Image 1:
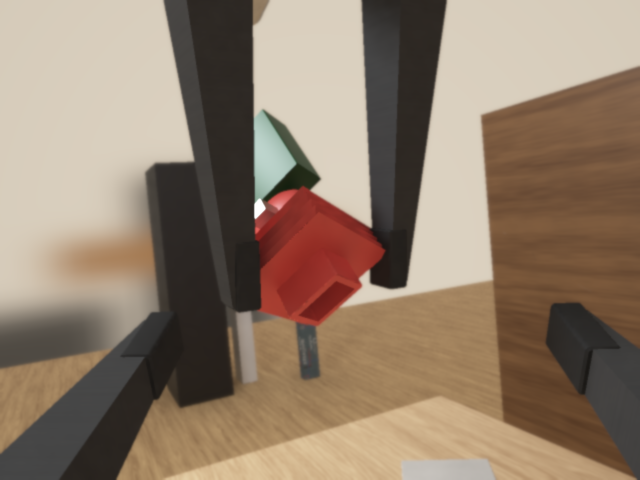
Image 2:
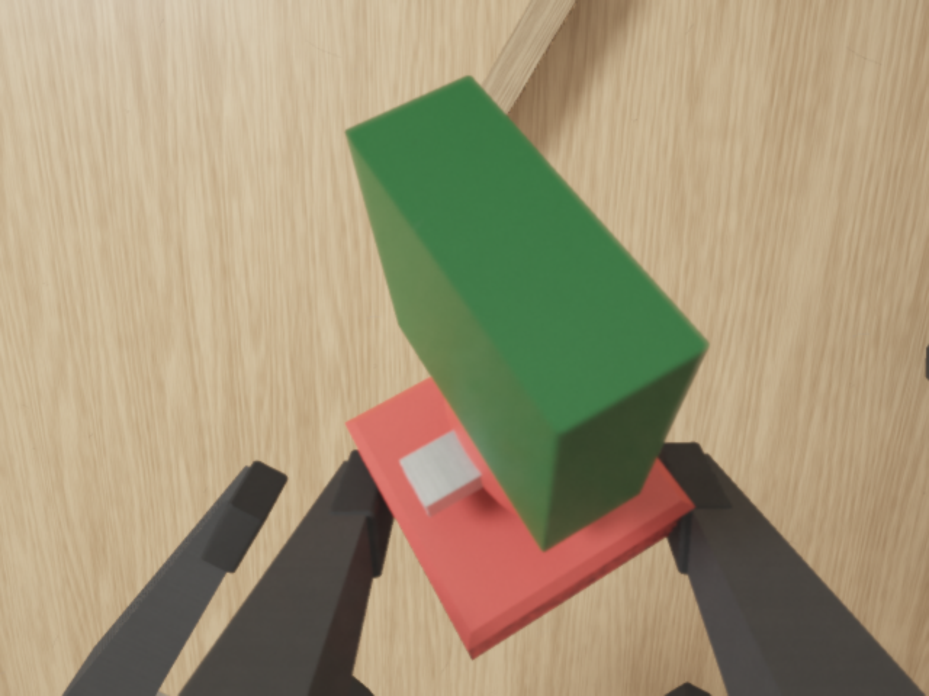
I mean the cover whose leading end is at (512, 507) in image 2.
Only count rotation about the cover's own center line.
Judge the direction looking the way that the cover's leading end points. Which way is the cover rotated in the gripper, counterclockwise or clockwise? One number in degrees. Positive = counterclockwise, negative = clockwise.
+30

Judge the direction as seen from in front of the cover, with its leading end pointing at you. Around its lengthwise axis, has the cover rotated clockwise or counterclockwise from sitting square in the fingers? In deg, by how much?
clockwise, 30 degrees

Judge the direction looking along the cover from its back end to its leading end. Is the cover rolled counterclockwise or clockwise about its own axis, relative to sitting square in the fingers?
counterclockwise

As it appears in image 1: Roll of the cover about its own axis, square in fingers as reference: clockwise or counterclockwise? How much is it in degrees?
clockwise, 30 degrees
